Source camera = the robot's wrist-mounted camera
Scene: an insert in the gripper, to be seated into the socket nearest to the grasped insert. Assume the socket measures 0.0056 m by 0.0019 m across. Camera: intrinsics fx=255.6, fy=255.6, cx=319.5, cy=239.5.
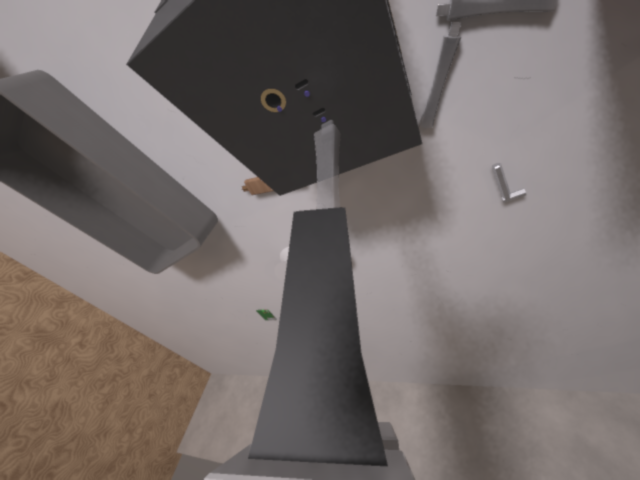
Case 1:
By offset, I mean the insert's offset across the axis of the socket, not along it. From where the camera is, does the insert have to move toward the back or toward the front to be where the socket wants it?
back
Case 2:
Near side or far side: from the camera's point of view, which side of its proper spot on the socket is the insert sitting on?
Near side
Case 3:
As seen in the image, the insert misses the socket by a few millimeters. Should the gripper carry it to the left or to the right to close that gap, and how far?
To the left, 3.3 mm
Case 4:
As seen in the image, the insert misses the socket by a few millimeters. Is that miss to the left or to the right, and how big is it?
To the right, 3.3 mm
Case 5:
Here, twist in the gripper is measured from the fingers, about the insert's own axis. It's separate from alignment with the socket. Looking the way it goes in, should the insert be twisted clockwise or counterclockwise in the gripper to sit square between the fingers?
It should be twisted clockwise in the gripper.
